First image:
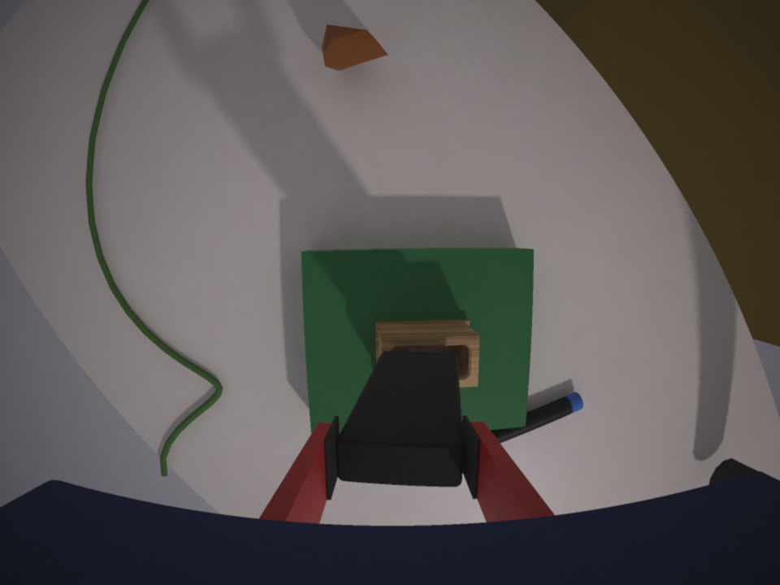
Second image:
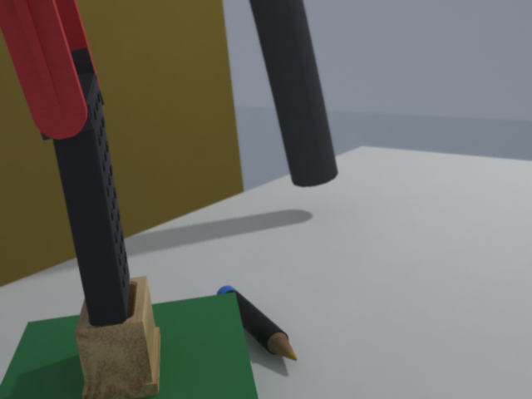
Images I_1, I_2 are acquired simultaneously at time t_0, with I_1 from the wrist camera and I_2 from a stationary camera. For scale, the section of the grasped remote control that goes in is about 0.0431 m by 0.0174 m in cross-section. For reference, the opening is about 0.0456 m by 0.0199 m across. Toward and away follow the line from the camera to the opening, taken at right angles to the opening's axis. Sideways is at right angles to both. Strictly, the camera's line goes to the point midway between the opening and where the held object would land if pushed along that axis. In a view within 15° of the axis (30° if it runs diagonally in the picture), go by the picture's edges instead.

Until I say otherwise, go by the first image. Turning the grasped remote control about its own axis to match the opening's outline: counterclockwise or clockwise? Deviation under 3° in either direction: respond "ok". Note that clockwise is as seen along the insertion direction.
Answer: ok
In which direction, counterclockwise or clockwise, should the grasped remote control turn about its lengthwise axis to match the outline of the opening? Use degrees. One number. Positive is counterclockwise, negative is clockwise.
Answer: 0
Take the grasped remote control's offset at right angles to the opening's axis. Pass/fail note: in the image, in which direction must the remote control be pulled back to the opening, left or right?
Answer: Right
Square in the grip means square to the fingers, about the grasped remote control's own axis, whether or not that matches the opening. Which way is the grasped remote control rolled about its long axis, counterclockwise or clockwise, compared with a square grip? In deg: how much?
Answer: counterclockwise, 1°
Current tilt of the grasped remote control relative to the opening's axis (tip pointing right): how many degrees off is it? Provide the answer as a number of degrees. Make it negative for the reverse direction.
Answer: +10
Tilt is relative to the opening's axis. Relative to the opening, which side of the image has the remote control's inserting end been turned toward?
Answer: Right
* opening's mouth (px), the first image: (430, 363)
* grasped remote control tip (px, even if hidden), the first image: (418, 365)
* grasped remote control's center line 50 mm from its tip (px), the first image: (412, 399)
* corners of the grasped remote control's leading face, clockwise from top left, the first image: (383, 352), (455, 353), (454, 378), (383, 377)
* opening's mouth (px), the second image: (113, 301)
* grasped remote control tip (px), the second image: (111, 299)
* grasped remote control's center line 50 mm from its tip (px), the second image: (95, 211)
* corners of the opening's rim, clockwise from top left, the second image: (98, 286), (135, 281), (131, 317), (88, 323)
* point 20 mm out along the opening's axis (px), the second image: (107, 264)
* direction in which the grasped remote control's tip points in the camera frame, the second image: [0.05, 0.89, 0.46]
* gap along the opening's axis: 4.0 mm
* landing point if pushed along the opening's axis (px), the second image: (112, 307)
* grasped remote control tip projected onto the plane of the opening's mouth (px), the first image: (418, 363)
